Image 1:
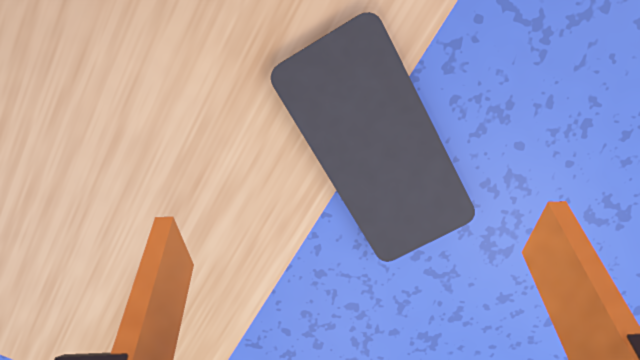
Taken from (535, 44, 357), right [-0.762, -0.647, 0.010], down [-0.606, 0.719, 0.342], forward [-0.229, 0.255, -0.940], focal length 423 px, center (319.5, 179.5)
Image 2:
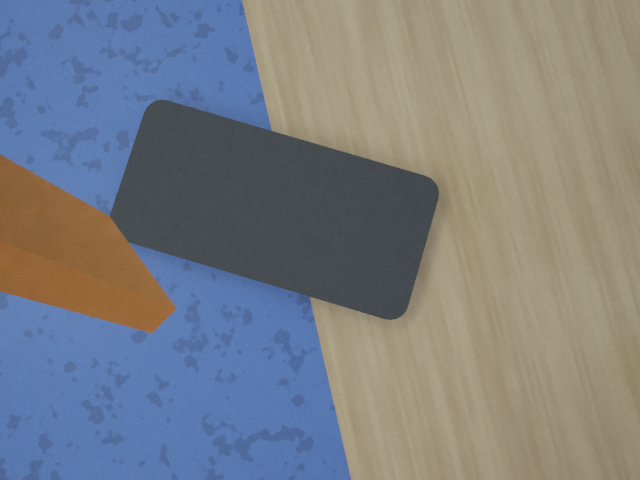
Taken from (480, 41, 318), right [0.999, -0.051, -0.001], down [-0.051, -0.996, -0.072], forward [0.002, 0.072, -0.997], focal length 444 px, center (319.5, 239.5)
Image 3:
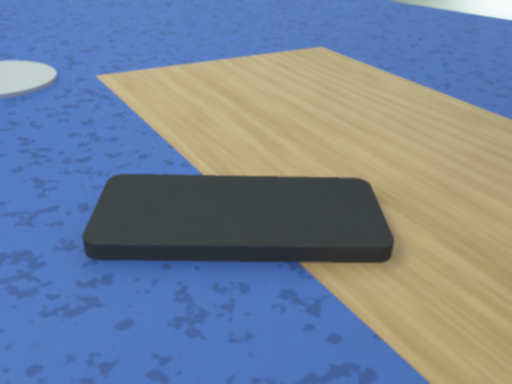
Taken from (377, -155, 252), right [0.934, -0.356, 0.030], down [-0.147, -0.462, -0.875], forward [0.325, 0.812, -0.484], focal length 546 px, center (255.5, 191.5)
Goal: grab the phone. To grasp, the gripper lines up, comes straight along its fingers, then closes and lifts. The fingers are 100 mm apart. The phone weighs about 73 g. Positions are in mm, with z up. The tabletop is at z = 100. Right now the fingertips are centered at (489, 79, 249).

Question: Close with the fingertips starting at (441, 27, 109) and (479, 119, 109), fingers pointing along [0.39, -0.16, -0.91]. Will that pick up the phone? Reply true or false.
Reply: true
